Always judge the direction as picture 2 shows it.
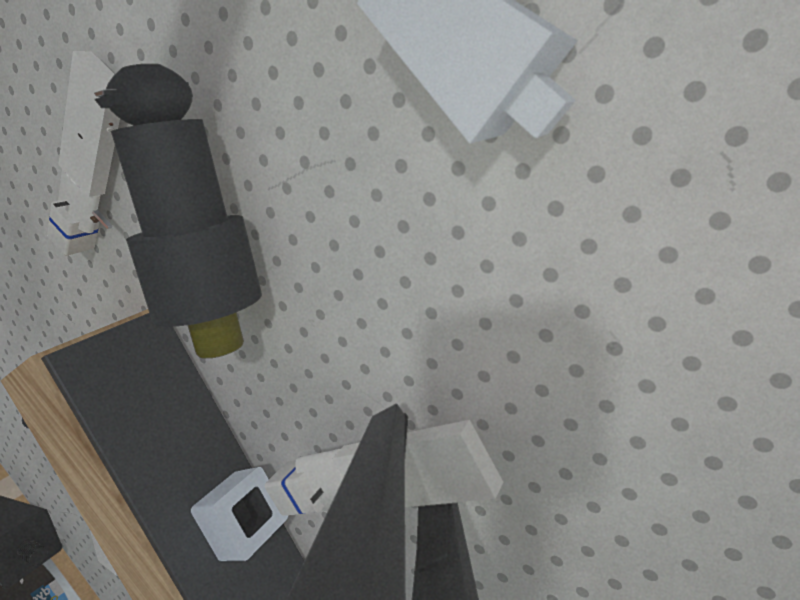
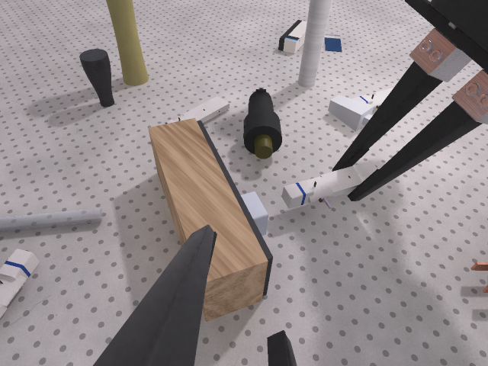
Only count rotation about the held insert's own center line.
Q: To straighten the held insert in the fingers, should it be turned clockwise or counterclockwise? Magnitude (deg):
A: 8° clockwise
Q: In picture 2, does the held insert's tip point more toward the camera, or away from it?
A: Toward
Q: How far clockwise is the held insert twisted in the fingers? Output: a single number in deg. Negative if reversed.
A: -8
